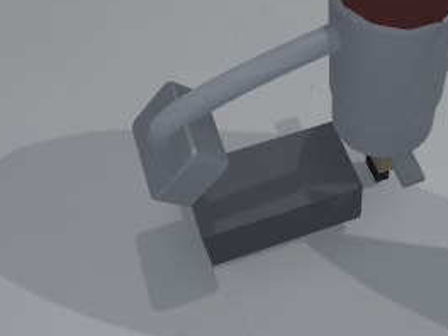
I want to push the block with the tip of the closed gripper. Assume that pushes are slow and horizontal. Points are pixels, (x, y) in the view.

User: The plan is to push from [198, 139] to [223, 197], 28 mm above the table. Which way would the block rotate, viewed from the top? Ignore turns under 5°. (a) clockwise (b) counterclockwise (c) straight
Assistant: b
